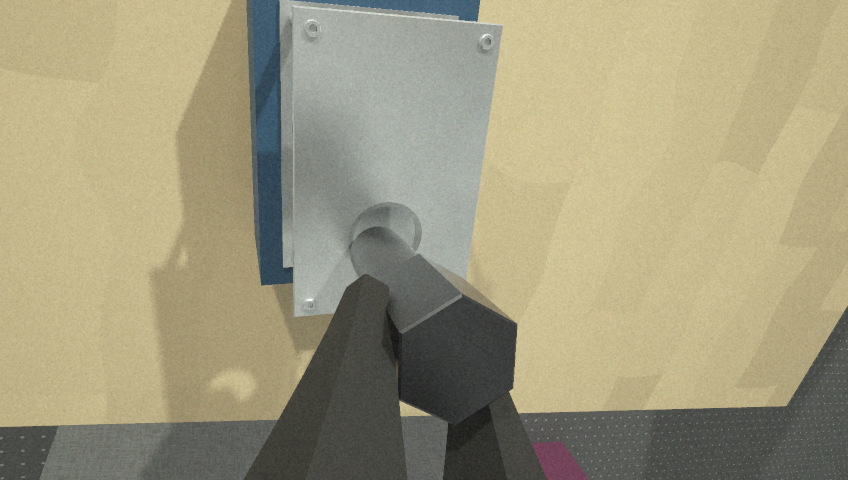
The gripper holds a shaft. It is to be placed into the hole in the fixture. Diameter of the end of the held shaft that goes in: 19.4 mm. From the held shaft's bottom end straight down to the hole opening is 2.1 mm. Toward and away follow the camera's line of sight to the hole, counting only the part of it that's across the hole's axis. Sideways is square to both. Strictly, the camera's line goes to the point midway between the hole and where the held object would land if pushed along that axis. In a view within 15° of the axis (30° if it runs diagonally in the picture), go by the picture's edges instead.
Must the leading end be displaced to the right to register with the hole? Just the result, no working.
Yes

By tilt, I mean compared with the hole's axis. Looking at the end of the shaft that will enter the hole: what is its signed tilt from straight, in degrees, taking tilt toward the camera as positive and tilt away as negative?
-14°

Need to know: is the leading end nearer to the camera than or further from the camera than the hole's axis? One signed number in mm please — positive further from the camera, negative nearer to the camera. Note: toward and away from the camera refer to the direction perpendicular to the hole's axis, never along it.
2.3

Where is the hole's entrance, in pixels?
(385, 237)

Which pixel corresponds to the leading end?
(377, 252)

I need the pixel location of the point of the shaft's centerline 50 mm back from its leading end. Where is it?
(408, 294)

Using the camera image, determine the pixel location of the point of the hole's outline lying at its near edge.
(371, 212)

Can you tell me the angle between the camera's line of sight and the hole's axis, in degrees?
29°

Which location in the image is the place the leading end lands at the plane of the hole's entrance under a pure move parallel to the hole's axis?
(375, 250)
